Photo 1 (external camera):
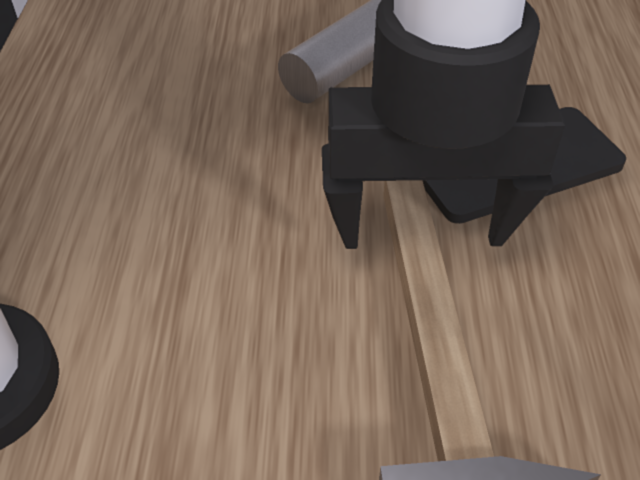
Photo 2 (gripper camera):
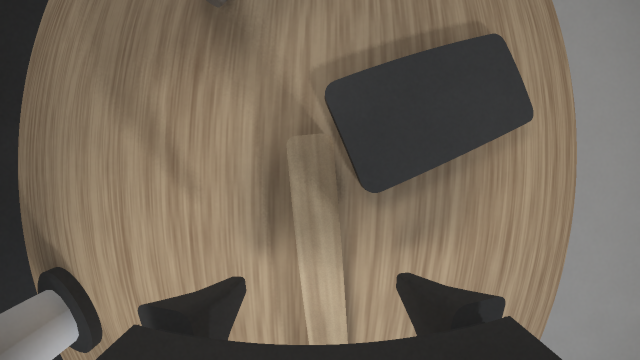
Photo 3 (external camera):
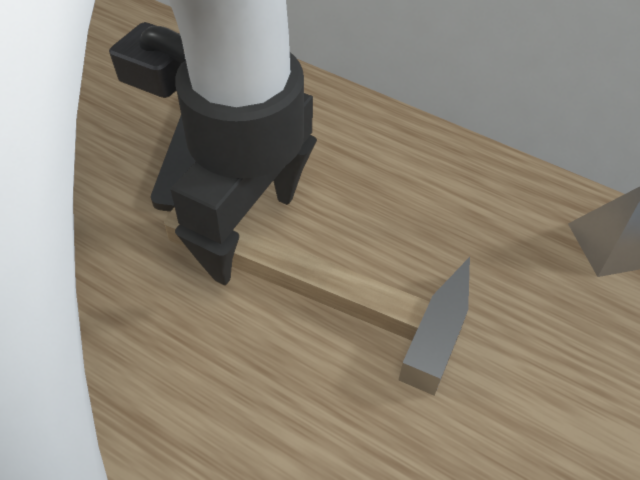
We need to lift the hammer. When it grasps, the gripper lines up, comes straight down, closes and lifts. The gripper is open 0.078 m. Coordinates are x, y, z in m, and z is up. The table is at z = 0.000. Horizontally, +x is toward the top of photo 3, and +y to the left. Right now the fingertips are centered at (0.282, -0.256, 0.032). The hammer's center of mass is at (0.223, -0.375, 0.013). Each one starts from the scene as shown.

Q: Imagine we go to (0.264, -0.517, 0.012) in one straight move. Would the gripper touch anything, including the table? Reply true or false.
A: true

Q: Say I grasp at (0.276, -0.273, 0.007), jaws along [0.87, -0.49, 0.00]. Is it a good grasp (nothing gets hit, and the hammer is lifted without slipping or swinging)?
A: No.

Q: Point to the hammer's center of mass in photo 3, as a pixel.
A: (420, 323)

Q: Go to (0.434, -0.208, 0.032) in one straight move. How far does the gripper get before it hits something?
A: All the way

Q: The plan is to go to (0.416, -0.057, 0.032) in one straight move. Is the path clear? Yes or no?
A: No
